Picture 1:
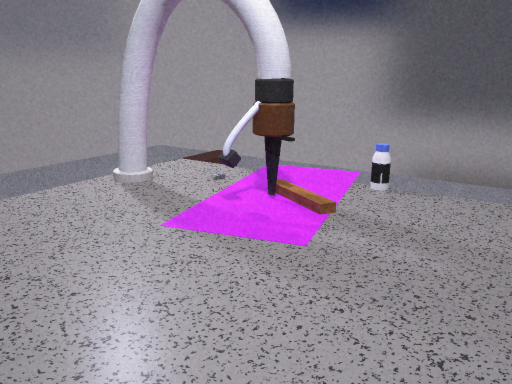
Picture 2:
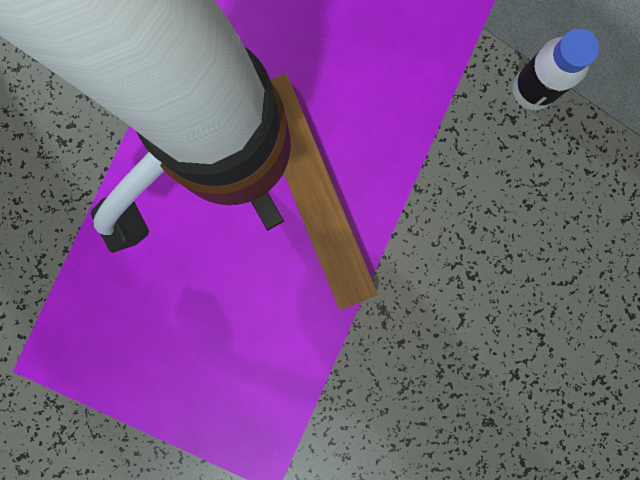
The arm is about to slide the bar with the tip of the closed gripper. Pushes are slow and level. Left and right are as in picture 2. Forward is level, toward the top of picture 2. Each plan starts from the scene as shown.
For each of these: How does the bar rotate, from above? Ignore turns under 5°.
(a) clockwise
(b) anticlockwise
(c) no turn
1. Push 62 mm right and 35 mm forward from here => a
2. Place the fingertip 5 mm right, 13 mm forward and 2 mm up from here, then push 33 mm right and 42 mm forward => a
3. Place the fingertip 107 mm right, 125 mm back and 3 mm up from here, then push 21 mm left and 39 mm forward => c
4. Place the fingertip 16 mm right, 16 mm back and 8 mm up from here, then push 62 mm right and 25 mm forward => a
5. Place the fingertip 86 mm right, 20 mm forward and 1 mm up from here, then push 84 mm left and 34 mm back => b
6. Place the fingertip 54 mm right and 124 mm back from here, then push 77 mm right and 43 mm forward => b
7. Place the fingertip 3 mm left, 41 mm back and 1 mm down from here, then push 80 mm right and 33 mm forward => b
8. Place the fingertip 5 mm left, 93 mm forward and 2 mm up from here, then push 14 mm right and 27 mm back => c
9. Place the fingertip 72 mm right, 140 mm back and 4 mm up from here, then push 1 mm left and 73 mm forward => b
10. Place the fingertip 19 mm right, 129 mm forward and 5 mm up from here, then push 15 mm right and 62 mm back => c
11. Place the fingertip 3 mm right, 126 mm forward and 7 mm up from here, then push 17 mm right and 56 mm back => c
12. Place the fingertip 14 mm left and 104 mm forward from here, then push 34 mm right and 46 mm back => c
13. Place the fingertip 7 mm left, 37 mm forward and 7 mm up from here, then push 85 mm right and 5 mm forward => a
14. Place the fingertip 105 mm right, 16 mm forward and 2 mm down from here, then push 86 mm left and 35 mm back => b
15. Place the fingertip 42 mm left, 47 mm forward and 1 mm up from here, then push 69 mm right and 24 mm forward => a
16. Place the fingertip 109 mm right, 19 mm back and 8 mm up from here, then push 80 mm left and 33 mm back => a
